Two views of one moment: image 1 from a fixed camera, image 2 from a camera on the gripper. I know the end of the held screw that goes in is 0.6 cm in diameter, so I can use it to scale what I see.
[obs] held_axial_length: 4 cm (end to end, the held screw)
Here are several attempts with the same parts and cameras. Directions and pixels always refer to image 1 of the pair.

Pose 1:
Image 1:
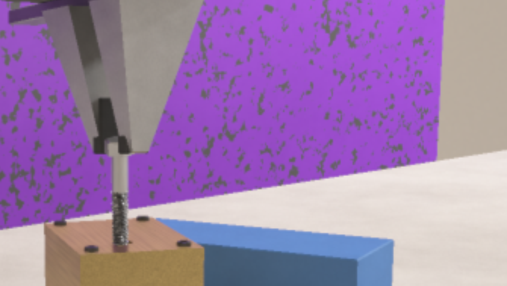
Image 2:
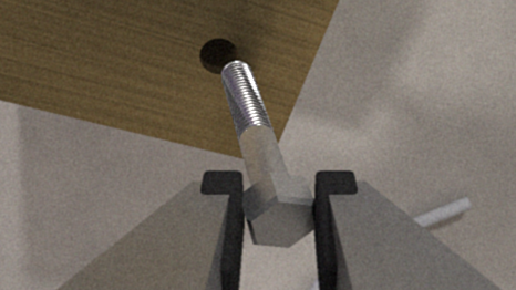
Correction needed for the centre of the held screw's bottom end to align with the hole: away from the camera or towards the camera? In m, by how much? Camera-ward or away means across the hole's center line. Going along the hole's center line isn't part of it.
0.0044 m away

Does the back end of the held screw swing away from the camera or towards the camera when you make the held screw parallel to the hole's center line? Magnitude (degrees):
8° away

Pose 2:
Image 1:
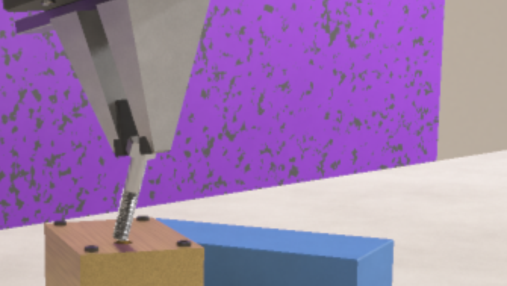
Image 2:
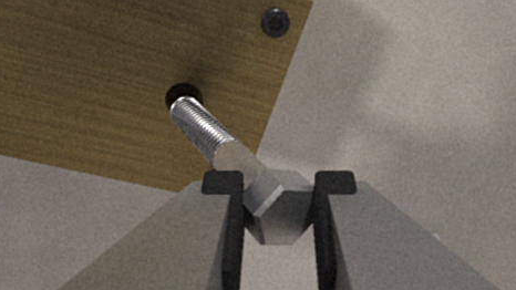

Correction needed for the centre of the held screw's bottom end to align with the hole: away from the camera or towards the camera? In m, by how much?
0.0007 m away

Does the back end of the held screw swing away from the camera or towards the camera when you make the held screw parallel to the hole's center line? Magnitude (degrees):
16° away

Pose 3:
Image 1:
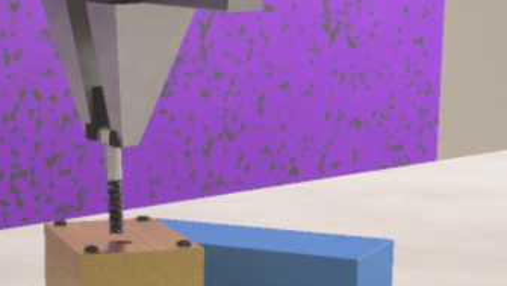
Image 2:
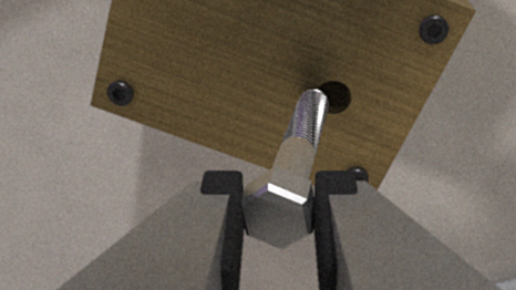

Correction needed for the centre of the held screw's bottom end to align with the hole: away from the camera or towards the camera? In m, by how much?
0.0030 m towards

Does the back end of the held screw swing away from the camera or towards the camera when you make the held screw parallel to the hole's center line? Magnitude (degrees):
5° towards
